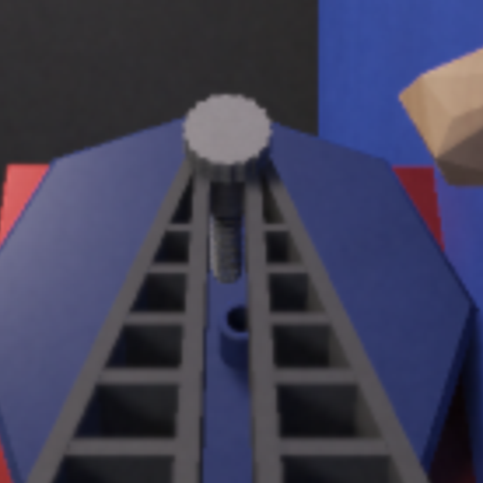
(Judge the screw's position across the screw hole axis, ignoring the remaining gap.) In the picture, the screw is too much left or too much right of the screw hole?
Too much left
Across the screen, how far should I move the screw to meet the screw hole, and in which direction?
2.5 mm to the right
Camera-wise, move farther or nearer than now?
Farther
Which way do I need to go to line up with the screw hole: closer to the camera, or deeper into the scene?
Deeper into the scene.
